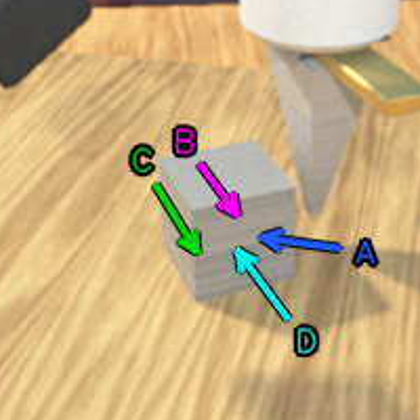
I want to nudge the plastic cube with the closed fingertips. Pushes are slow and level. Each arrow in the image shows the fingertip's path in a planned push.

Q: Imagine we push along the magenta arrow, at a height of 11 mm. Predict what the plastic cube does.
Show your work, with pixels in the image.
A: The push goes from [201, 165] to [236, 213].
In the image, it goes mostly down.
The center of mass is at [226, 217]. Projected to the push's height, it's at [226, 238].
The push's line passes right of the center of mass.
Pushing down, right of the center of mass, turns it clockwise.
Answer: It slides, and turns clockwise by about 5° (seen from above).
